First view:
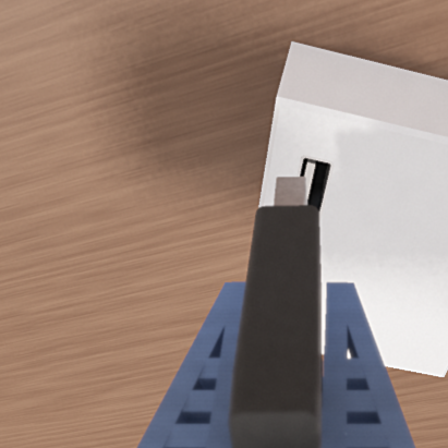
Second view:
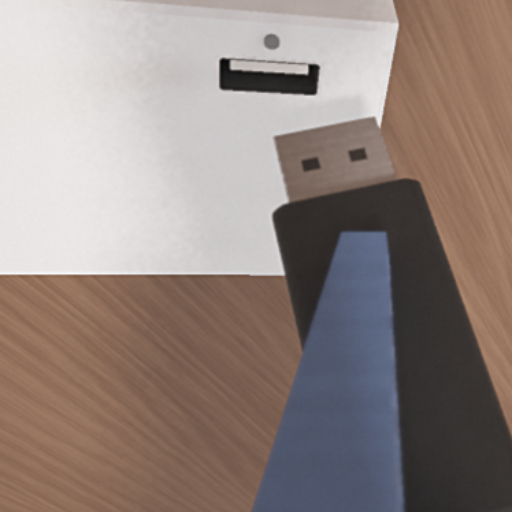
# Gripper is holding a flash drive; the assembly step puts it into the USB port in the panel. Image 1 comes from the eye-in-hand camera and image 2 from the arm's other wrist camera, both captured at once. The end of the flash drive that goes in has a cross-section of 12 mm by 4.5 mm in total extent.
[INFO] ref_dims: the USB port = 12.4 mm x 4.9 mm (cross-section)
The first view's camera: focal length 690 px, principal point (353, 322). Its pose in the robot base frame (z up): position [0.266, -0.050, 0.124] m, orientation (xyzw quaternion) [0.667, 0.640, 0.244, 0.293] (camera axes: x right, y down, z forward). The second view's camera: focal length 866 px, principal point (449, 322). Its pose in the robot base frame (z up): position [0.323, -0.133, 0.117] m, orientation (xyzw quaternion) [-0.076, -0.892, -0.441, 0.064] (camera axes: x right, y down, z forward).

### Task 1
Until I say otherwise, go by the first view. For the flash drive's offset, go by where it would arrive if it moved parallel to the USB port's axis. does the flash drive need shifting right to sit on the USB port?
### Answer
yes
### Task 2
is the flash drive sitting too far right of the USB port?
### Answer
no
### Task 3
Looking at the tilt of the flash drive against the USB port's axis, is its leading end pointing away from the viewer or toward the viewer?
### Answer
away
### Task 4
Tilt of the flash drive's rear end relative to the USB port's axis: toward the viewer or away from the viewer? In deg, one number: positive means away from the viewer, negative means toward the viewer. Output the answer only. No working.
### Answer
-7
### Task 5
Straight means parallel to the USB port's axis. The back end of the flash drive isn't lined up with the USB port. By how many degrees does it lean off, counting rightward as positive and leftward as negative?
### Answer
+4°
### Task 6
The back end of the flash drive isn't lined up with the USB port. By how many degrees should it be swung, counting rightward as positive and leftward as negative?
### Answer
-4°
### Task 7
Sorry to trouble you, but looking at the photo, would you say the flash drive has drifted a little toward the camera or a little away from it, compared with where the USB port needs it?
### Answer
toward
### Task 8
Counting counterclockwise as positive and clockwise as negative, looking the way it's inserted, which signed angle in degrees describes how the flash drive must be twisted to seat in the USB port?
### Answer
-13°
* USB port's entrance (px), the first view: (311, 190)
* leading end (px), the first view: (293, 211)
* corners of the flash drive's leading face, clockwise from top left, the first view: (275, 175), (306, 175), (309, 243), (280, 244)
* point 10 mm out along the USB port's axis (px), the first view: (305, 224)
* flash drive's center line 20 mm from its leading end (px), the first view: (288, 287)
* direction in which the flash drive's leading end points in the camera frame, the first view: [-0.04, -0.63, 0.78]
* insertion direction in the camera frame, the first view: [0.05, -0.70, 0.71]
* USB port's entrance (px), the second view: (269, 77)
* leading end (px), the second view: (326, 138)
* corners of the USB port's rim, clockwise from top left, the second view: (219, 57), (320, 63), (317, 95), (219, 90)
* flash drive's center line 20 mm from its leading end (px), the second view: (365, 272)
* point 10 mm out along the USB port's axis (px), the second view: (274, 127)
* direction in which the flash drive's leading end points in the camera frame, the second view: [-0.28, -0.81, 0.52]
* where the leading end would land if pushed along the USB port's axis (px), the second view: (315, 63)
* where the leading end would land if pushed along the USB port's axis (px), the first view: (302, 160)
